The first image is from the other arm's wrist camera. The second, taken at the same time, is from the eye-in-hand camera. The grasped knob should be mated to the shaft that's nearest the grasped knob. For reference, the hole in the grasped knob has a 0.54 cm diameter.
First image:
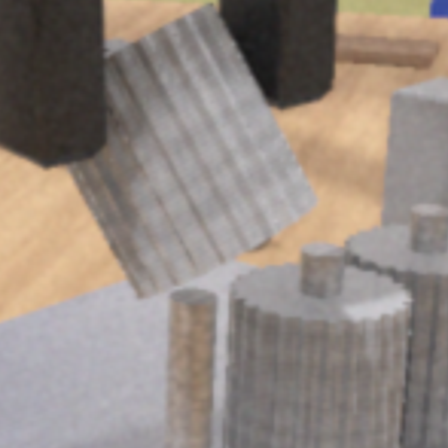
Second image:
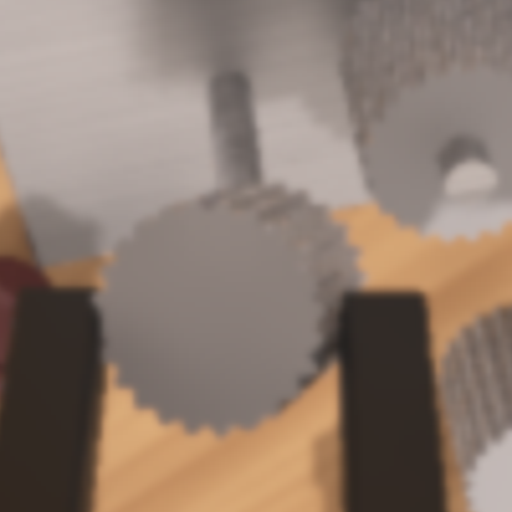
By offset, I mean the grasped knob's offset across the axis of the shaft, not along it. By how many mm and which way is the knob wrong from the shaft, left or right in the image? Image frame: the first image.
3.3 mm right
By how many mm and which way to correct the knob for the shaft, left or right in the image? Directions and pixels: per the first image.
3.3 mm left
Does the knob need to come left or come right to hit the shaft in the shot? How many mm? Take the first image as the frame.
Left, 3.3 mm
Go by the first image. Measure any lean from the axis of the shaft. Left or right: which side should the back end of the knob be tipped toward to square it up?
Right
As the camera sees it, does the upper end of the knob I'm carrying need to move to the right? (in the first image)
Yes
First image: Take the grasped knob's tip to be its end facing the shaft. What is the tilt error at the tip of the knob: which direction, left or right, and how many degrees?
Right, 31°
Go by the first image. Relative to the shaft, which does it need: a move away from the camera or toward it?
away
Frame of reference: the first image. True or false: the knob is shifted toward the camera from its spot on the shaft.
True
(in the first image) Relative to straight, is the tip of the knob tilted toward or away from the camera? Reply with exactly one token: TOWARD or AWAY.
TOWARD
